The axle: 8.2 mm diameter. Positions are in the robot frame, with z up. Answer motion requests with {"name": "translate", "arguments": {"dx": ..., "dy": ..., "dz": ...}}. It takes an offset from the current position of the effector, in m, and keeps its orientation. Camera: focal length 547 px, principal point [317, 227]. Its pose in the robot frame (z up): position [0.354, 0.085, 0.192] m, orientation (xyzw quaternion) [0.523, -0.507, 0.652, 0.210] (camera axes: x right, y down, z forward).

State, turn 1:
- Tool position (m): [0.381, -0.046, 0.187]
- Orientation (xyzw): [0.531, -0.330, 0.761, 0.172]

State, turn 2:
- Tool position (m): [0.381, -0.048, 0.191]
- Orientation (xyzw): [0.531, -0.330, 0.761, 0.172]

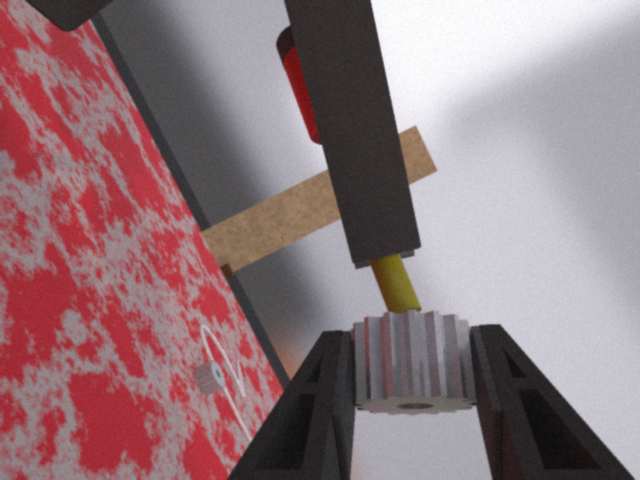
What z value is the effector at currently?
0.191
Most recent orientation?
[0.531, -0.330, 0.761, 0.172]
